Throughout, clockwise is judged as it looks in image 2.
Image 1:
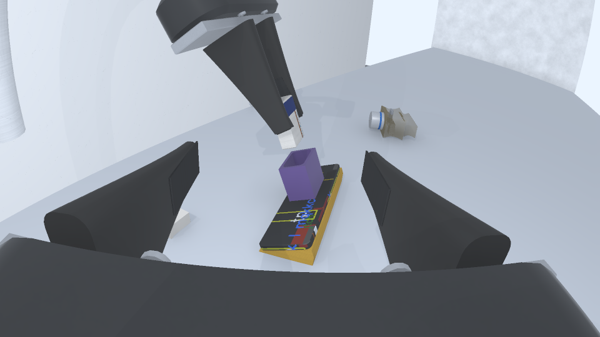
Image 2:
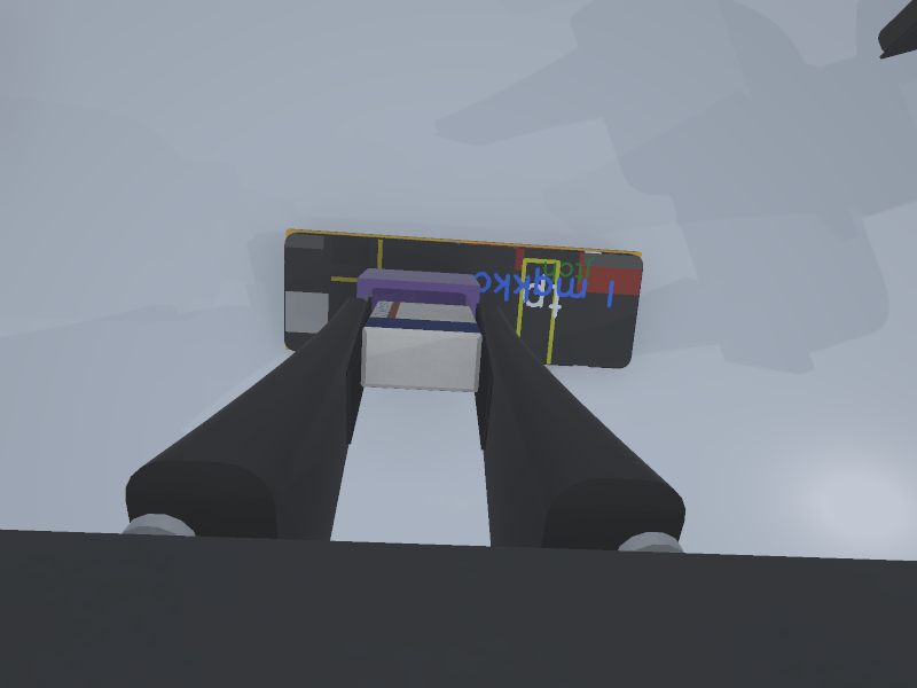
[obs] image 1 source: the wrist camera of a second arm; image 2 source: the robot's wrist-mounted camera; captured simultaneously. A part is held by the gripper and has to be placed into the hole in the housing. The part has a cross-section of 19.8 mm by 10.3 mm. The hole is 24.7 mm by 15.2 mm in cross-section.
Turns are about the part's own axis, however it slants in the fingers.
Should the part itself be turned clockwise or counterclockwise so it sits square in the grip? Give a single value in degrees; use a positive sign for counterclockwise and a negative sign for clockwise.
0
